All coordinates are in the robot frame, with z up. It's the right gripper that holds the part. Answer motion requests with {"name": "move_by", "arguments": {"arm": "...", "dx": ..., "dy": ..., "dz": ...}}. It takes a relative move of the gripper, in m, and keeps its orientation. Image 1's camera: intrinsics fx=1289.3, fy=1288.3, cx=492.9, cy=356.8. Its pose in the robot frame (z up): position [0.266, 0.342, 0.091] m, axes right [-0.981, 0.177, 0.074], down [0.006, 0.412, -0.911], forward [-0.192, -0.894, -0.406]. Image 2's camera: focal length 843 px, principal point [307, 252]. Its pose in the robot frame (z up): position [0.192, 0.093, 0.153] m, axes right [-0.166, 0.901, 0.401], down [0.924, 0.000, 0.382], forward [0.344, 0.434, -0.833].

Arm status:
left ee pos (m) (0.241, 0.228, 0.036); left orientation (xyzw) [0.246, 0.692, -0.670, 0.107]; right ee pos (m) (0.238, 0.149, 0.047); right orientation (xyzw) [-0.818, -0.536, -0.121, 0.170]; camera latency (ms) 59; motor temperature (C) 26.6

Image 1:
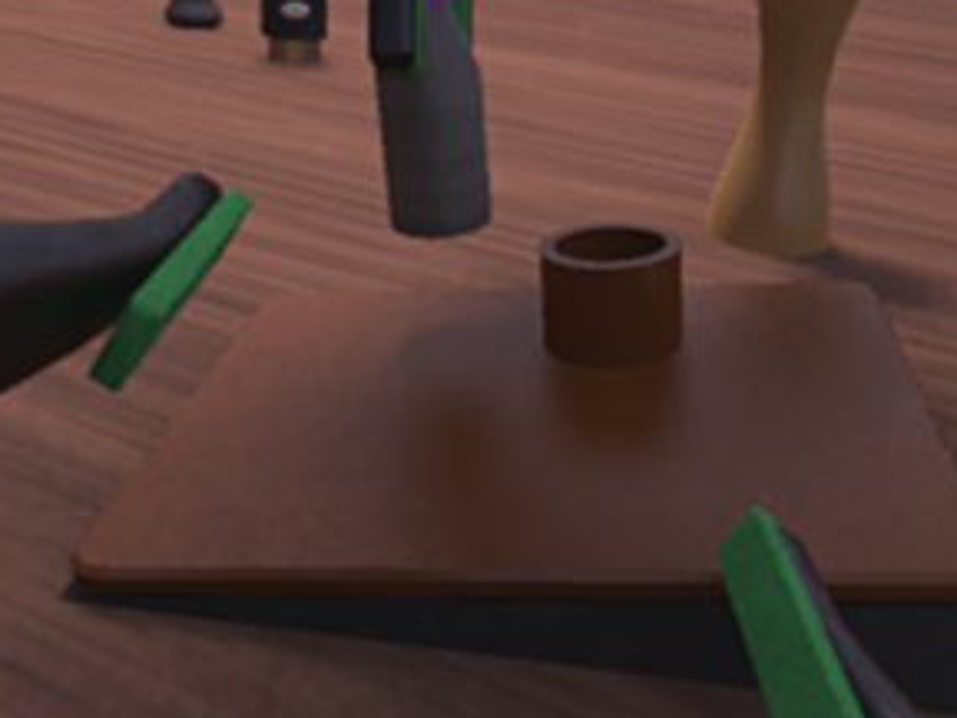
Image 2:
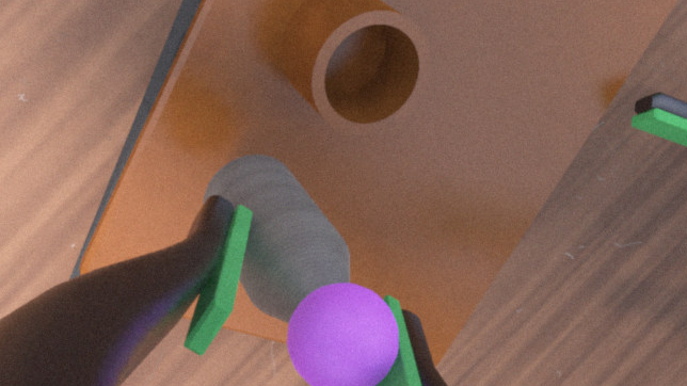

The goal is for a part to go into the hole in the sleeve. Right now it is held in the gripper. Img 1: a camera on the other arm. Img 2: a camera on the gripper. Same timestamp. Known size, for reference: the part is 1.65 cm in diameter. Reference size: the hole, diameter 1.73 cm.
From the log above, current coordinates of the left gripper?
(0.241, 0.228, 0.036)
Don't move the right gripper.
{"name": "move_by", "arguments": {"arm": "right", "dx": 0.000, "dy": 0.000, "dz": 0.000}}
